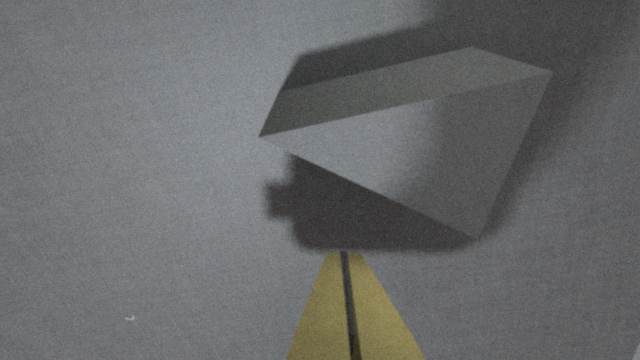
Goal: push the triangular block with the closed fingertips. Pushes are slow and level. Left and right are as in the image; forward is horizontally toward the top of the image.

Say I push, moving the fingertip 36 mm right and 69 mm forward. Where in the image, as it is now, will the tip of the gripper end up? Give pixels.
[473, 90]

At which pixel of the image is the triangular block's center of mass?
[408, 127]

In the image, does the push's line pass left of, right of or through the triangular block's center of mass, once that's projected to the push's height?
Right of it

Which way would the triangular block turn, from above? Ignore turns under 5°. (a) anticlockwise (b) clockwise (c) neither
a
